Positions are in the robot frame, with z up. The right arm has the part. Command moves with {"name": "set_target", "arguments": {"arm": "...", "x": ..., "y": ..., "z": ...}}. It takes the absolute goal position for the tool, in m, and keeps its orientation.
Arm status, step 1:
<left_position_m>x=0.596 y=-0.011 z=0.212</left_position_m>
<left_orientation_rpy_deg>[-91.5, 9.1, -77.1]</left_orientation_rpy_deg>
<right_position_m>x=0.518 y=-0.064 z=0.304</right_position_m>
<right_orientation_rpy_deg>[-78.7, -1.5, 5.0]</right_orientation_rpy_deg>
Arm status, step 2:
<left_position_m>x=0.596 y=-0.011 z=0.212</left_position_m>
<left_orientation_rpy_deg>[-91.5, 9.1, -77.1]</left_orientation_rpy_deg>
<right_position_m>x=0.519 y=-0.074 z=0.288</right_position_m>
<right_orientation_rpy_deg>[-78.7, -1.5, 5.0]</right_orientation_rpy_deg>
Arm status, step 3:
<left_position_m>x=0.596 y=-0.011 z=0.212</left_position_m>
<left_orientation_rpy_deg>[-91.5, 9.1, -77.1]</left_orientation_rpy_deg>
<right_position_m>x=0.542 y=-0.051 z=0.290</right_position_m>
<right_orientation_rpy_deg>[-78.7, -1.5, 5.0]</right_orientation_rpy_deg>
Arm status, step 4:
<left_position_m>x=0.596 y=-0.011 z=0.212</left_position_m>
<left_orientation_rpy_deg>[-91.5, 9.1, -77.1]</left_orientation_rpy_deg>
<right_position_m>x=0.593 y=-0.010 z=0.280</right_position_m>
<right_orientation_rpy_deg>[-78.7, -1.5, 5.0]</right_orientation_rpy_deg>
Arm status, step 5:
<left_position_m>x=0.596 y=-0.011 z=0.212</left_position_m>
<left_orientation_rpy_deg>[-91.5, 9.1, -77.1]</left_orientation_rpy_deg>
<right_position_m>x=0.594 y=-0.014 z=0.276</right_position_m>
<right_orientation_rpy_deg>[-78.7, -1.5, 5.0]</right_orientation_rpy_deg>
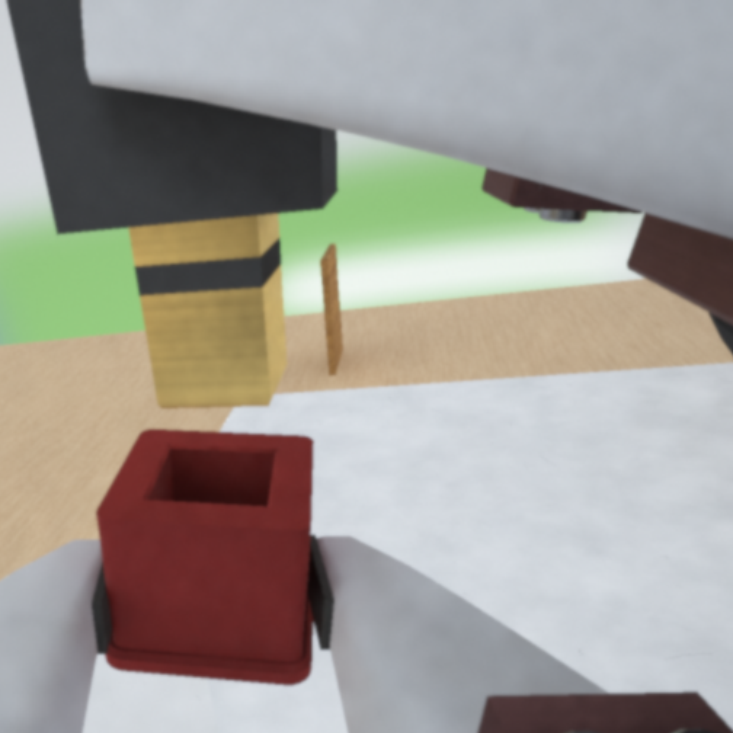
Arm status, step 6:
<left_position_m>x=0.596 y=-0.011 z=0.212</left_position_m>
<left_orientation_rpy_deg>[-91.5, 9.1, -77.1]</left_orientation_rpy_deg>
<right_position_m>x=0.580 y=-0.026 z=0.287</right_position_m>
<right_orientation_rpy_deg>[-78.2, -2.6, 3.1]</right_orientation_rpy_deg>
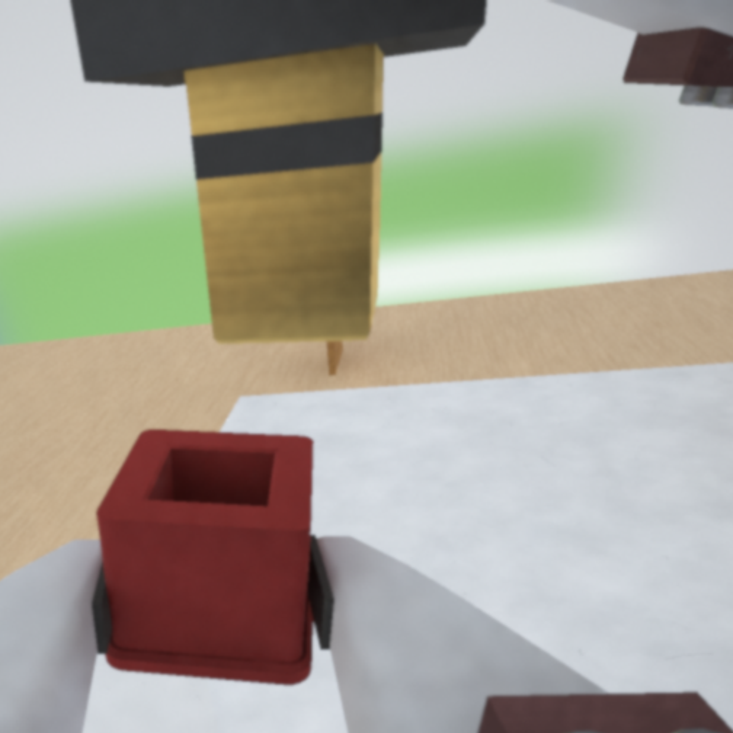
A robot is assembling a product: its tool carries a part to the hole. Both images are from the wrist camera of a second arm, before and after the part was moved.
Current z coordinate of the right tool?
0.287
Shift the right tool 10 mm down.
{"name": "set_target", "arguments": {"arm": "right", "x": 0.580, "y": -0.026, "z": 0.277}}
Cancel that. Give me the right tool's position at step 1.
x=0.518 y=-0.064 z=0.304
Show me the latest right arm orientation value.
[-78.2, -2.6, 3.1]
